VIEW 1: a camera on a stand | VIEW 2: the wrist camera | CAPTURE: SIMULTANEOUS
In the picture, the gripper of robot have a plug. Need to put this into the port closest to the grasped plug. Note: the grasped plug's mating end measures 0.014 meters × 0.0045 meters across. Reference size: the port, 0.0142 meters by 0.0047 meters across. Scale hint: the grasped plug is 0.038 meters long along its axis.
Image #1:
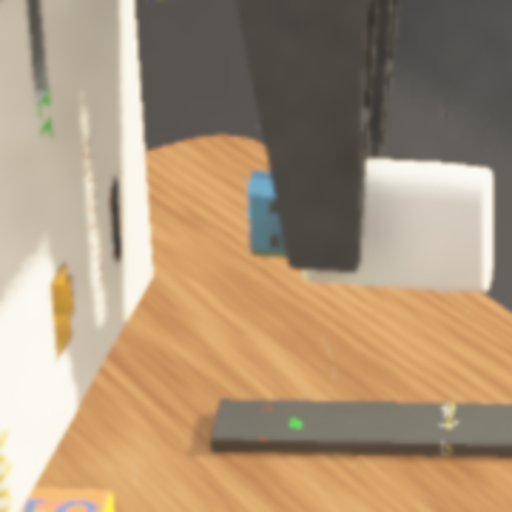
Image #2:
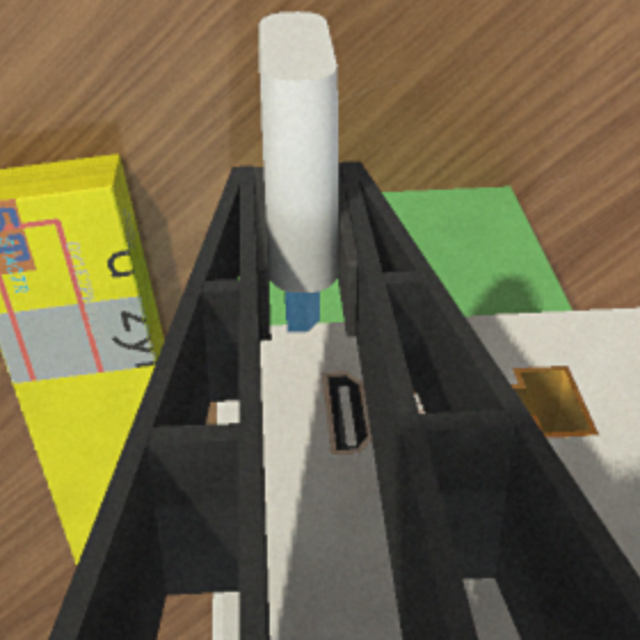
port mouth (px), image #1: [115, 221]
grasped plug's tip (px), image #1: [251, 215]
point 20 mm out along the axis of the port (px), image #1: [236, 229]
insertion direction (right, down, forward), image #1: [-0.97, -0.07, 0.24]
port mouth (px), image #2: [347, 410]
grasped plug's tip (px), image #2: [301, 298]
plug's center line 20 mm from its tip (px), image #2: [298, 174]
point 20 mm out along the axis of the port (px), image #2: [348, 304]
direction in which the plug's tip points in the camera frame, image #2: [0.03, 0.89, 0.45]
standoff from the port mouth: 20.8 mm
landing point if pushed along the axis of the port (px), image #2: [303, 409]
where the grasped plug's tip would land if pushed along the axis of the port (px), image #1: [126, 208]

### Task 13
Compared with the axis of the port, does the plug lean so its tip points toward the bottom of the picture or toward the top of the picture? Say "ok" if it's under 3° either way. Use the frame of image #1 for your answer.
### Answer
ok

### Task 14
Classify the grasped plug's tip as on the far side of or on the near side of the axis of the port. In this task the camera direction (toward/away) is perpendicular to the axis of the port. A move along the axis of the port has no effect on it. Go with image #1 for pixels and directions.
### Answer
far side

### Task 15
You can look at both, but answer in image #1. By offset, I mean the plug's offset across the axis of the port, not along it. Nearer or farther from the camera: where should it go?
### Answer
nearer

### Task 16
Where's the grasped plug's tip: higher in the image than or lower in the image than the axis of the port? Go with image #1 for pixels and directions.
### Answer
higher

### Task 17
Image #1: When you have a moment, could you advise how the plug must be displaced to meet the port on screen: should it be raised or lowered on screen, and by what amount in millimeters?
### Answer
Lowered, 2.3 mm

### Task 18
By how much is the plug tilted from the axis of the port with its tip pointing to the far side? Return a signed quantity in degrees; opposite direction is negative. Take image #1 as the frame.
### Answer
0

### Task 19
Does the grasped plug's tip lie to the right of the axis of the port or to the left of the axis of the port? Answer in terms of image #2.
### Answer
left

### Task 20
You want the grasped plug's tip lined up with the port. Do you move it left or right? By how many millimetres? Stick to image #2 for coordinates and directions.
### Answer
6.5 mm right
